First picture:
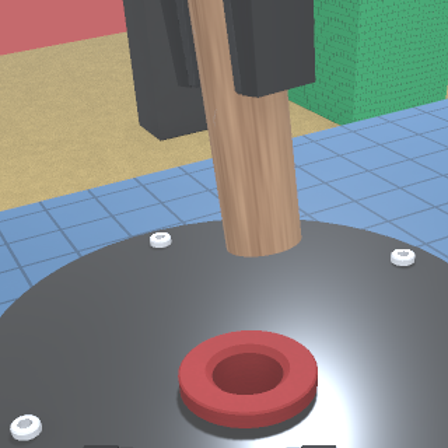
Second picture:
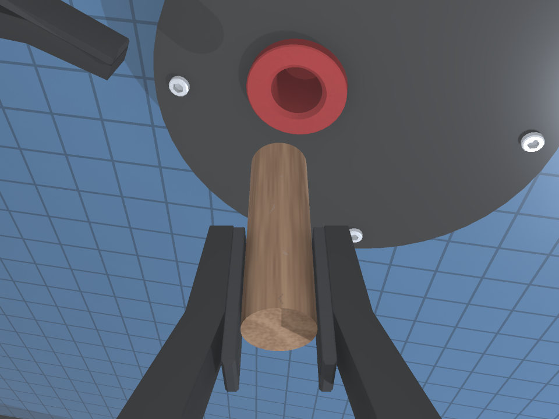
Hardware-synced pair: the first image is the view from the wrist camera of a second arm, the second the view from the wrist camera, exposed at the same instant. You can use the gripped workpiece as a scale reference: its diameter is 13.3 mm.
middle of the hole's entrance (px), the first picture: [247, 368]
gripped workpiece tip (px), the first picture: [263, 242]
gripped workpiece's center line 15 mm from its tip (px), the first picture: [252, 154]
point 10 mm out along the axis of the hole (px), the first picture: [245, 326]
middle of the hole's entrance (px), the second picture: [295, 93]
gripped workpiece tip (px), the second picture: [278, 165]
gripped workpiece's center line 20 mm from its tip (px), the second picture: [278, 223]
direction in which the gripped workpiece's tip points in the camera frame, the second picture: [0.00, -0.68, 0.73]
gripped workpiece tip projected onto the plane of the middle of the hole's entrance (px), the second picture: [293, 106]
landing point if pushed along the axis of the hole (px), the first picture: [266, 362]
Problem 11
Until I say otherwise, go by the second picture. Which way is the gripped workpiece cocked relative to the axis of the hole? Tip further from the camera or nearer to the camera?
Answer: further
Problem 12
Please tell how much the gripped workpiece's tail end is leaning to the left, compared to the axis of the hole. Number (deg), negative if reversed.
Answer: -8
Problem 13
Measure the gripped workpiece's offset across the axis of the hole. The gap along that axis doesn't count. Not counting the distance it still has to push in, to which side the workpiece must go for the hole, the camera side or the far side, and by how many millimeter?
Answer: To the camera side, 4.2 mm.
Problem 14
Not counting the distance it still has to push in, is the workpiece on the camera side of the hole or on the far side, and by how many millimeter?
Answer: On the far side, 4.2 mm.
